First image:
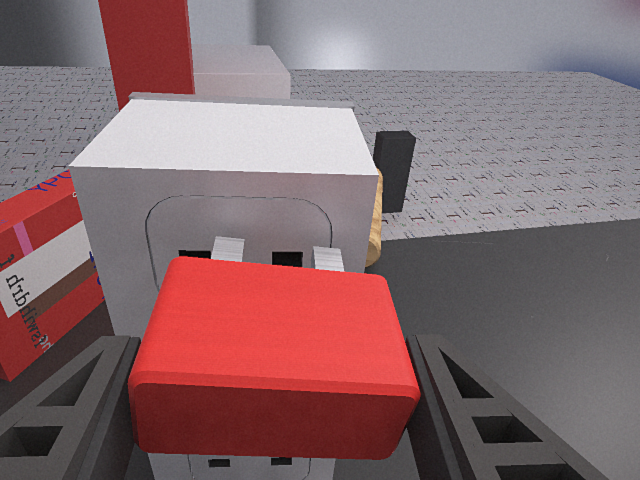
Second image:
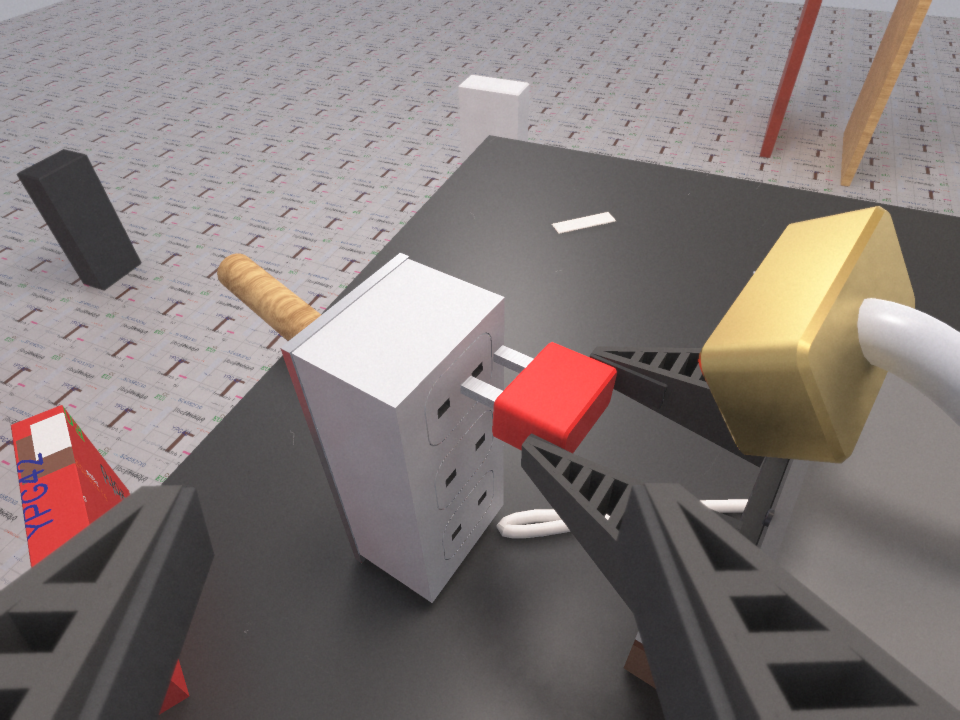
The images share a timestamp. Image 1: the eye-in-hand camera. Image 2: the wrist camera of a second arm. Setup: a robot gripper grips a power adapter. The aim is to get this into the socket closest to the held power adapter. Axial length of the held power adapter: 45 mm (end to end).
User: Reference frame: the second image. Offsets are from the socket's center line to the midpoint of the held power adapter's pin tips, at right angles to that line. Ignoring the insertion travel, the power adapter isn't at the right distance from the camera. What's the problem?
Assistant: It's too far from the camera.

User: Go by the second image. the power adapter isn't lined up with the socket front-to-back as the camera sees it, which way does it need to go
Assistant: forward, toward the camera

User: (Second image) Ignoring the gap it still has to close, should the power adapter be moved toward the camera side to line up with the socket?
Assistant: Yes

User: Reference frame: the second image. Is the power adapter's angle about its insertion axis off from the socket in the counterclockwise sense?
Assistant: No.

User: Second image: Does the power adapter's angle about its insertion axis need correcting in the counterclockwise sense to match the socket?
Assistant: Yes.

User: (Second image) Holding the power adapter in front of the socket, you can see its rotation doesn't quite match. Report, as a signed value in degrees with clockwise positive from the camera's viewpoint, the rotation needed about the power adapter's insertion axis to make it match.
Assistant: -6 degrees

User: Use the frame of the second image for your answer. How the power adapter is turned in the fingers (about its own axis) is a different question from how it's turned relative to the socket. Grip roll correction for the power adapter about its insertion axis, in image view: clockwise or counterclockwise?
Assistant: counterclockwise

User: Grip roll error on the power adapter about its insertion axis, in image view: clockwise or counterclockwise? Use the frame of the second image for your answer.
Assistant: clockwise

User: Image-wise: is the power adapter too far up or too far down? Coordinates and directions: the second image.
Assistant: Too far up
